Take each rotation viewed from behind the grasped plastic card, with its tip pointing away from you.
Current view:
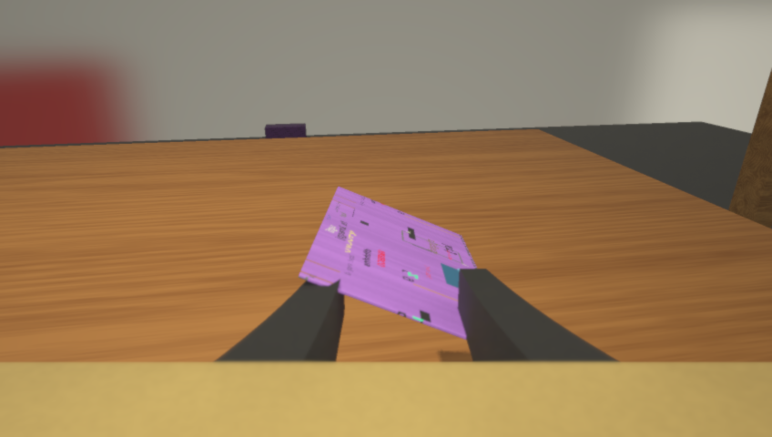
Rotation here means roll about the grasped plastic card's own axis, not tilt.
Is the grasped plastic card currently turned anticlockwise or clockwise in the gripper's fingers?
clockwise
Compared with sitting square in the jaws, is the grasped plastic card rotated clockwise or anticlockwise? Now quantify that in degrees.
22° clockwise
